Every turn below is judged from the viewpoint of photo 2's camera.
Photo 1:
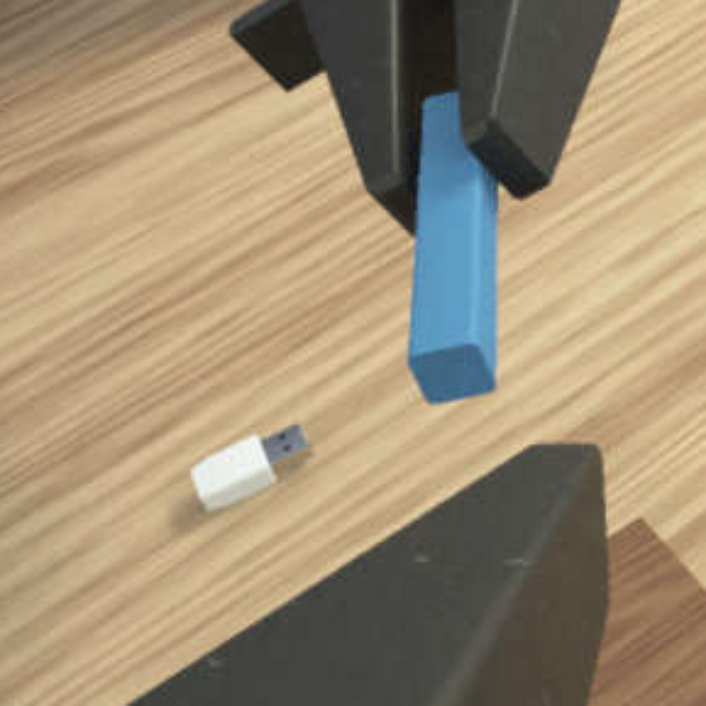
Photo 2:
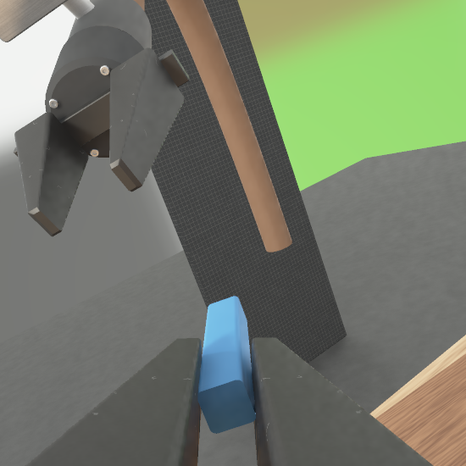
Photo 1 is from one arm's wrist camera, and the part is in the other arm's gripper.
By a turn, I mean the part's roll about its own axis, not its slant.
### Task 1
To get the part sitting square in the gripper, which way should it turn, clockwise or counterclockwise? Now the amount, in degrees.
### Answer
clockwise, 20°

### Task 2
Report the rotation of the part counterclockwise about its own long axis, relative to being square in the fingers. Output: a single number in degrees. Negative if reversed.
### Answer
+20
